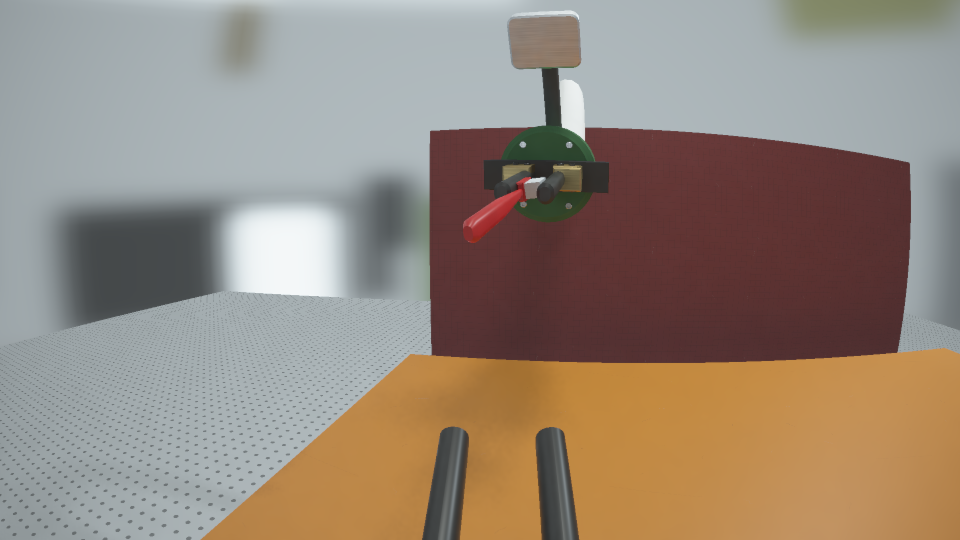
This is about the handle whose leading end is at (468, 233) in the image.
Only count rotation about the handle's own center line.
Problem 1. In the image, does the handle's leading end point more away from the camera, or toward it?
toward
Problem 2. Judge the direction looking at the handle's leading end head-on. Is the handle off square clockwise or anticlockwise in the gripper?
anticlockwise
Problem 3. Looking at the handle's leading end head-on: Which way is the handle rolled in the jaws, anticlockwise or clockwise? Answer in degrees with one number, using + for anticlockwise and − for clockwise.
8
